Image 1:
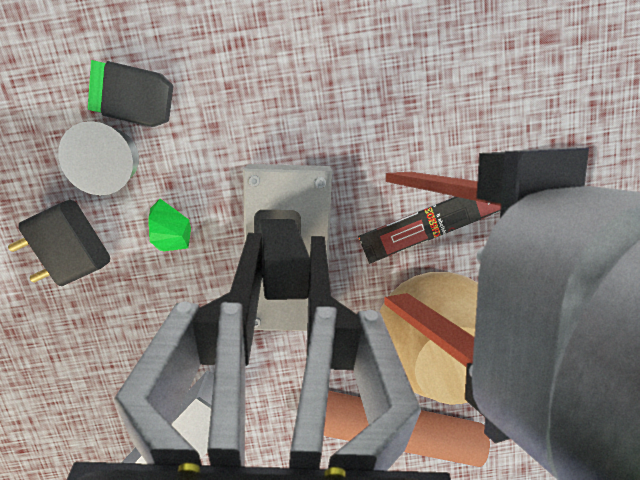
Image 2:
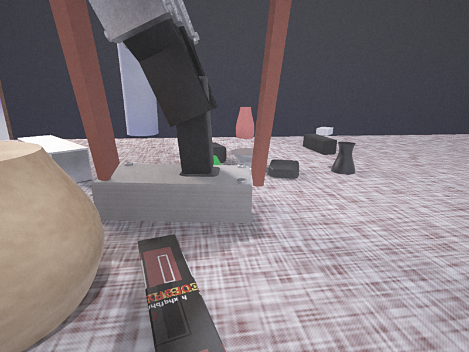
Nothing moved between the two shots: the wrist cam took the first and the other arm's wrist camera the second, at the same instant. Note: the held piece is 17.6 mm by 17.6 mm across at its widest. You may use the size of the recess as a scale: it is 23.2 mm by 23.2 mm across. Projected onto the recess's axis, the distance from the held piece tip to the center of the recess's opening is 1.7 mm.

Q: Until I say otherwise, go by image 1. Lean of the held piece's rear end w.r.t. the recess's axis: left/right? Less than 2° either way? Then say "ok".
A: right
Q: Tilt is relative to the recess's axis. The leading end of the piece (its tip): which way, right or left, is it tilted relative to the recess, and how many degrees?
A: Left, 9°
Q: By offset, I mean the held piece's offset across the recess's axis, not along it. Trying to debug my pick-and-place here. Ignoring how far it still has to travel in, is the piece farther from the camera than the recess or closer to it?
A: Farther
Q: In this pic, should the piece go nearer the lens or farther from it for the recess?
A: Nearer
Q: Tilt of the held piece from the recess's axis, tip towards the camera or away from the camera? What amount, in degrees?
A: towards, 1°
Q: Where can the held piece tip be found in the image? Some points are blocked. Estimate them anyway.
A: [277, 235]
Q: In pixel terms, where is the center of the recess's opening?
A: [277, 232]
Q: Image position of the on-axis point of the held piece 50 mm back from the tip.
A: [287, 277]
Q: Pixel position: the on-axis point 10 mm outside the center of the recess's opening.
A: [276, 238]
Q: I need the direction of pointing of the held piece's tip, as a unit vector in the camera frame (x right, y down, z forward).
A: [-0.17, -0.33, 0.93]
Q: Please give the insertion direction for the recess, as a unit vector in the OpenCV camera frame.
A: [-0.02, -0.28, 0.96]
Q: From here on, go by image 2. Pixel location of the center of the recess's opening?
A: [200, 171]
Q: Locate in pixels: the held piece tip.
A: [198, 168]
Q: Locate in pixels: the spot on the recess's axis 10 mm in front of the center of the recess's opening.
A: [200, 155]
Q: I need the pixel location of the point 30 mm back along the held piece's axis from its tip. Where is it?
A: [193, 120]
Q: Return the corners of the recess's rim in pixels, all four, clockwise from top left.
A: [185, 166], [220, 166], [217, 177], [177, 176]
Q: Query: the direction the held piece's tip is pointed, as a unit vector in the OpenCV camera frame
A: [0.04, 0.90, 0.43]
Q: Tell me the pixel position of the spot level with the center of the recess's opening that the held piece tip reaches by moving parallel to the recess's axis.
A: [198, 171]
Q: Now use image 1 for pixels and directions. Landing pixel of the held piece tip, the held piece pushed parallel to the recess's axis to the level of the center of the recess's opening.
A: [277, 234]
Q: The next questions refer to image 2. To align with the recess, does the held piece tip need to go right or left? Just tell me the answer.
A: right
